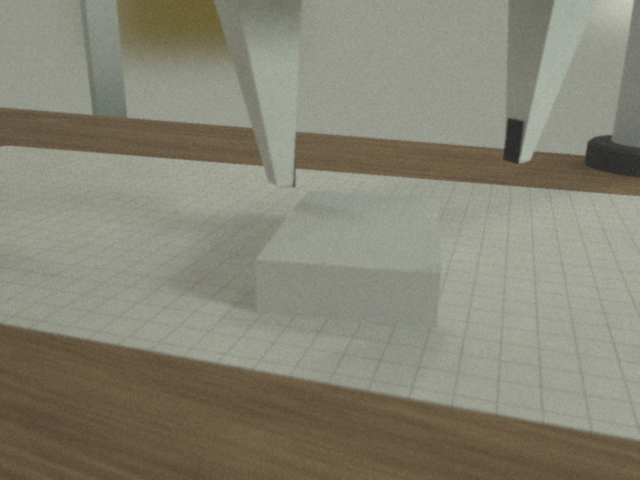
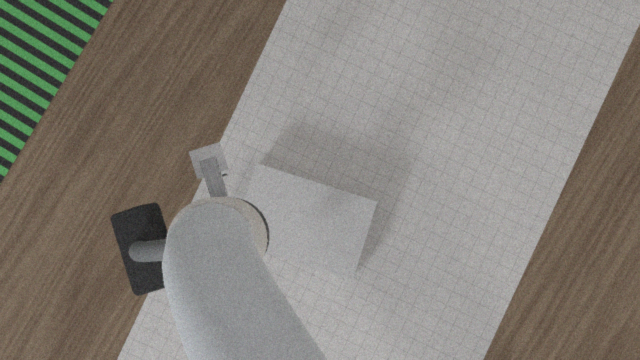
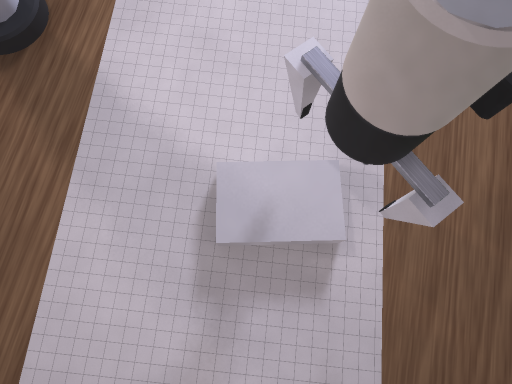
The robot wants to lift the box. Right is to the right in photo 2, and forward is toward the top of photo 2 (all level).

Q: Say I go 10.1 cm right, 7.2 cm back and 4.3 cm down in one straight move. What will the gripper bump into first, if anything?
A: The box
